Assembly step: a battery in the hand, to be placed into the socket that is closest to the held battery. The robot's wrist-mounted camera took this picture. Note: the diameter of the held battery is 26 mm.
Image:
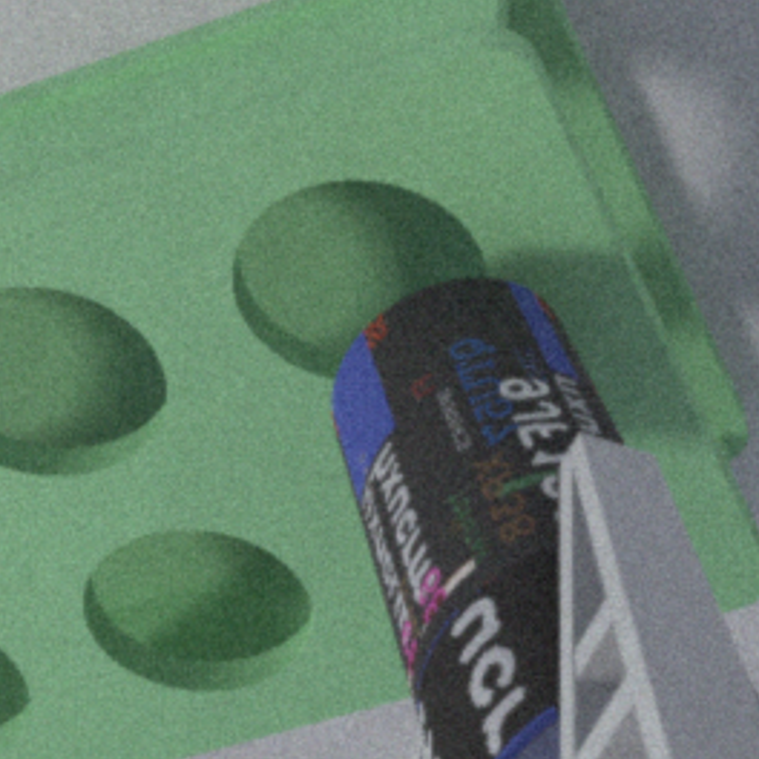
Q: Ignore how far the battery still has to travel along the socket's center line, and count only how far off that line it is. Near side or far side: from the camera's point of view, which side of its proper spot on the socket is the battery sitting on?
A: Far side

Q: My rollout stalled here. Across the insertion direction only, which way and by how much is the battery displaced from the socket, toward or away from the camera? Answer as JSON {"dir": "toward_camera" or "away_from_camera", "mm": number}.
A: {"dir": "away_from_camera", "mm": 6.1}

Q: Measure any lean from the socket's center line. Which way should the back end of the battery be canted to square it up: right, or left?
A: It should be canted left.

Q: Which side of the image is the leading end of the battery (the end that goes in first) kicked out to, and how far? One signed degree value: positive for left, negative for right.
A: 18°

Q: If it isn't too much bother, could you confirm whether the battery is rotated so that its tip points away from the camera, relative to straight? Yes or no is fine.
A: Yes

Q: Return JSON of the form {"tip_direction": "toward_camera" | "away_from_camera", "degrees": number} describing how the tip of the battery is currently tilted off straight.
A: {"tip_direction": "away_from_camera", "degrees": 7}

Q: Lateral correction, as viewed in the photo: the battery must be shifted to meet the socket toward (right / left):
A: Left
